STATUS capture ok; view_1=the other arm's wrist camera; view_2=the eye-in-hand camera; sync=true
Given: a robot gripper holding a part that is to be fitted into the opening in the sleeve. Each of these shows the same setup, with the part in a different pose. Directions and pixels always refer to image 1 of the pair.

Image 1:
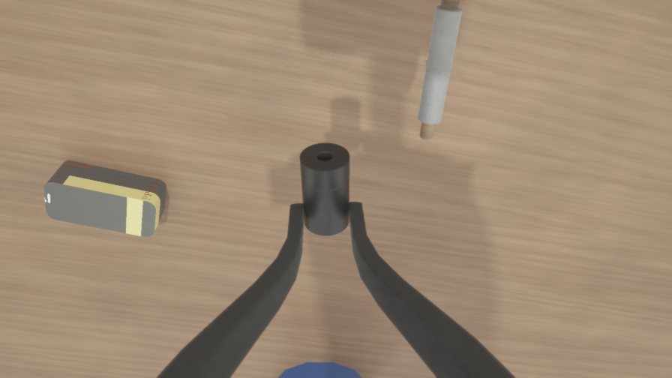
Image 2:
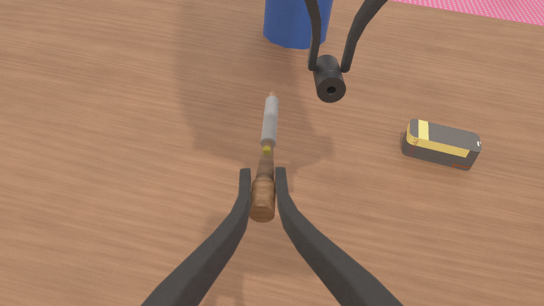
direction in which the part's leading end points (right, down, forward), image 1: [-0.05, 0.82, 0.56]
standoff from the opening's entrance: 4.8 mm

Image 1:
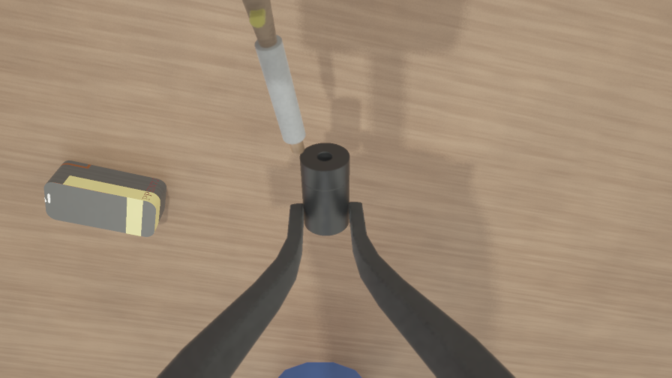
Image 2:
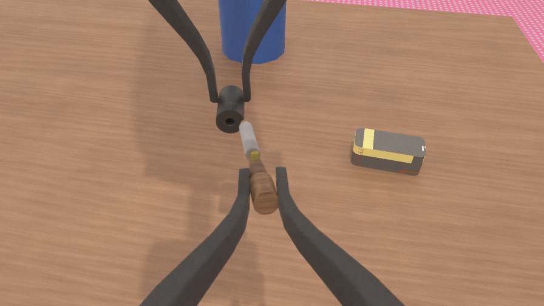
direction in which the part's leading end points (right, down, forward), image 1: [0.13, 0.62, 0.77]
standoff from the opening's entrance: 3.1 mm
